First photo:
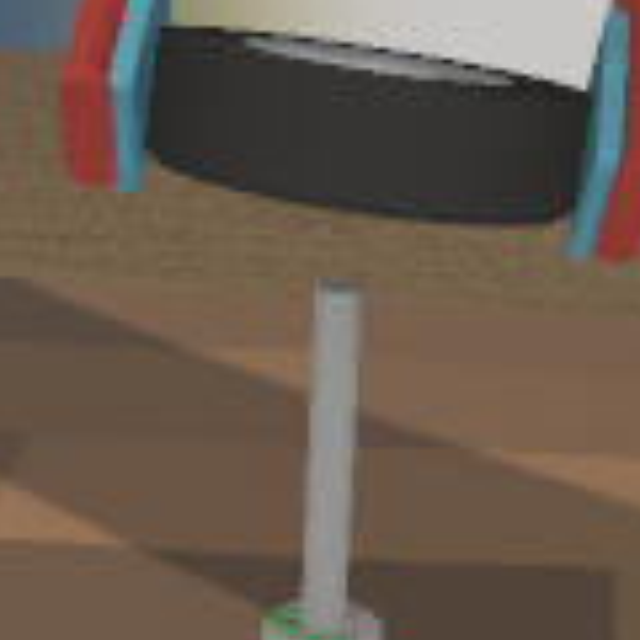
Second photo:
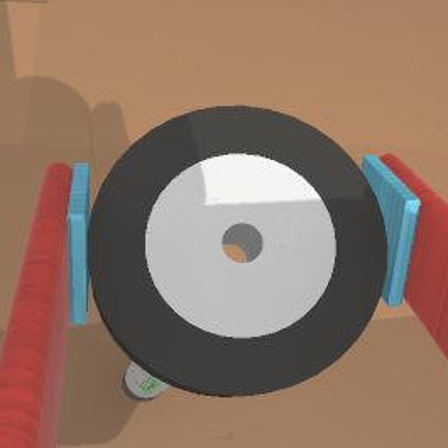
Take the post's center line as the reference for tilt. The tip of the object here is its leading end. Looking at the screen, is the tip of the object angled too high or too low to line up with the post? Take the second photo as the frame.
Too high
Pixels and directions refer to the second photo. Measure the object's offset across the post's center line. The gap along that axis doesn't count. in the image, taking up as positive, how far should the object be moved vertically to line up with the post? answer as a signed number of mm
-1.6 mm
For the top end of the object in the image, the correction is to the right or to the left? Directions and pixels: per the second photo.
right
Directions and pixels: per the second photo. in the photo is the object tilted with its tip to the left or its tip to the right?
right
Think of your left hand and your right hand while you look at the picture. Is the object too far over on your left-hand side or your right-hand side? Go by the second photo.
It's too far over on the left-hand side.
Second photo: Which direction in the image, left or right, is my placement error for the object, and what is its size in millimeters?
Left, 1.5 mm
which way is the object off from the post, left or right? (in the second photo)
left
